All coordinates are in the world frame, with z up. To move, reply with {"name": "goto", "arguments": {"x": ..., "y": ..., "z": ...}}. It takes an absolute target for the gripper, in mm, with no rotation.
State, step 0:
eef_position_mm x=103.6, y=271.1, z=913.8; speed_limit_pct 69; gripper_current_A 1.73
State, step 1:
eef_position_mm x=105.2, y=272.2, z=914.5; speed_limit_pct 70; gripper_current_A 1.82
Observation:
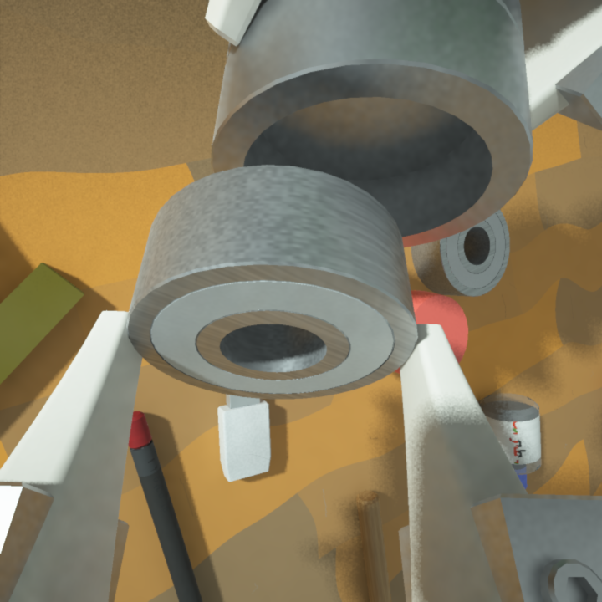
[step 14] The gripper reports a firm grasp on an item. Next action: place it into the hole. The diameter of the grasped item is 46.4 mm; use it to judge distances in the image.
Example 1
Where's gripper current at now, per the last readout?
1.82 A
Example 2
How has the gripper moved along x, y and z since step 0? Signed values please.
x=1.6, y=1.1, z=0.7
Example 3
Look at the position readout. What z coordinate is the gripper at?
914.5 mm
